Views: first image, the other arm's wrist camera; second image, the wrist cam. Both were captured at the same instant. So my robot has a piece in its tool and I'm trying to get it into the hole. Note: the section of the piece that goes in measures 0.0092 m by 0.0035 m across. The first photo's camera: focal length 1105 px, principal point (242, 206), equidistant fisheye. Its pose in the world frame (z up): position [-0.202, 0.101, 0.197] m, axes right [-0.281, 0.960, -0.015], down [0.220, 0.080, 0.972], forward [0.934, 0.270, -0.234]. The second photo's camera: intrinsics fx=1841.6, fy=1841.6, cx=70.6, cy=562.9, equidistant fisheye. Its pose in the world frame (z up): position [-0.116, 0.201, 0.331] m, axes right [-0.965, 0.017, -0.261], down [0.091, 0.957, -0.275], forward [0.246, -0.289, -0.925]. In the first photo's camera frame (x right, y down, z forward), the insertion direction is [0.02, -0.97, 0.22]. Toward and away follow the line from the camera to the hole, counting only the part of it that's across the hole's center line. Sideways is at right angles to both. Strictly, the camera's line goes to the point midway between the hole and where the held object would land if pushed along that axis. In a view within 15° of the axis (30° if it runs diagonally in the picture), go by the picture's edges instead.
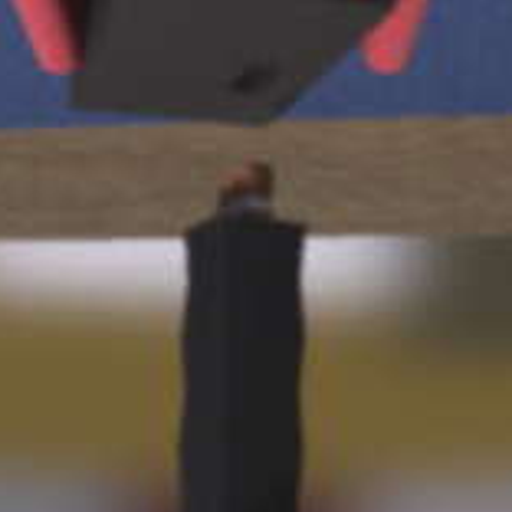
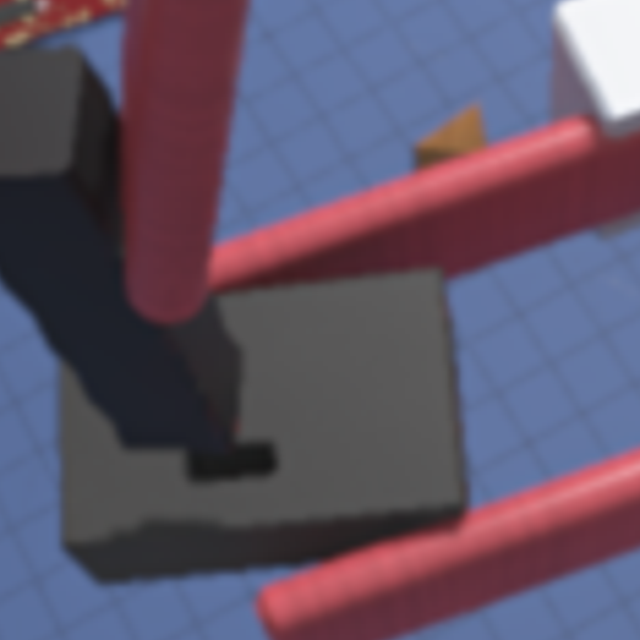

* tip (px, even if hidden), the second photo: (196, 421)
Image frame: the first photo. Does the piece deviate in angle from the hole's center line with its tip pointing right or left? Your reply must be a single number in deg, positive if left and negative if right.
0.0
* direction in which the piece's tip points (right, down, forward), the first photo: [0.02, -0.97, 0.22]
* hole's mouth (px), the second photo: (230, 462)
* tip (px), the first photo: (245, 172)
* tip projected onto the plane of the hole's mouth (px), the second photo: (218, 457)
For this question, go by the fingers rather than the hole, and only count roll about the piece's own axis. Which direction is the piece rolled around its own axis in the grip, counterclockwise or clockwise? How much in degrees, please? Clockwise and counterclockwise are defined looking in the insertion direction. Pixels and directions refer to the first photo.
clockwise, 7.5°
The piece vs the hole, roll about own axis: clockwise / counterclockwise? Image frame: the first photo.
clockwise
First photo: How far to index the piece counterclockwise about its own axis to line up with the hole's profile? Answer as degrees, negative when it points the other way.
7.4
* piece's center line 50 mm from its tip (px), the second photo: (53, 191)
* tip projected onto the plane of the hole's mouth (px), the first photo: (246, 82)
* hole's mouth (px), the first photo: (255, 79)
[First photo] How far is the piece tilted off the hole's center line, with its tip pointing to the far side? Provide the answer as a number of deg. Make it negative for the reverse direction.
0.0
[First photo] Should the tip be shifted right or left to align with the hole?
right
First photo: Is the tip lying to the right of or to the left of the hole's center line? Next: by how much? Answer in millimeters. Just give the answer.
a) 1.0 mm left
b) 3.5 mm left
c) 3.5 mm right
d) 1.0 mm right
a
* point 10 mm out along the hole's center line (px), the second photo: (211, 429)
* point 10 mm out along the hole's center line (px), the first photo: (254, 162)
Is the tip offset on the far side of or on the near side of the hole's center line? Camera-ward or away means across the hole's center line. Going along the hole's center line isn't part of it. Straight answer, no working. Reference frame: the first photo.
far side
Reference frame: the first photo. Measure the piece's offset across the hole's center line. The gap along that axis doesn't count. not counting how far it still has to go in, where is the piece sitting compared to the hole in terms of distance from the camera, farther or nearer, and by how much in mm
farther, 1.0 mm
